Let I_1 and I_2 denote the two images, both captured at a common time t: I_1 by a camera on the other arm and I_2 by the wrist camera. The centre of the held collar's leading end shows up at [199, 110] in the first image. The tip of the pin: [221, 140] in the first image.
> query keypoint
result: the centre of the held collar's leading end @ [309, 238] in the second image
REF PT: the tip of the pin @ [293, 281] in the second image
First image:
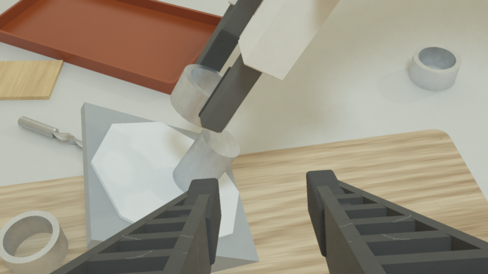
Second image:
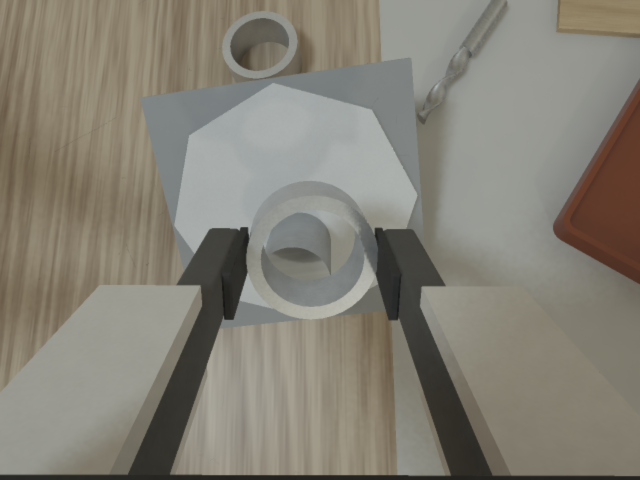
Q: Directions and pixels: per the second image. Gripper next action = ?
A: Tilt the held collar's tail end 5.1 degrees left and 3.1 degrees away from the camera, pivoting on its leading end. Shift the held collar 3 mm left and 20 mm away from the camera. Then slide it straight on.
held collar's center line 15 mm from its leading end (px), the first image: [211, 88]
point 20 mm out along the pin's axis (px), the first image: [240, 115]
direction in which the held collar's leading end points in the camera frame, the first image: [-0.48, 0.75, 0.46]
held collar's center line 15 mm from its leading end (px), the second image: [312, 256]
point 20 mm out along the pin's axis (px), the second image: [288, 312]
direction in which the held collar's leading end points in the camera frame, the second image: [-0.06, -0.31, 0.95]
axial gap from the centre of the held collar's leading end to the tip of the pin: 10 mm
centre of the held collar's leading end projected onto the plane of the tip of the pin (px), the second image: [310, 226]
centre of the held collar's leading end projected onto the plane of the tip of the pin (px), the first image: [190, 122]
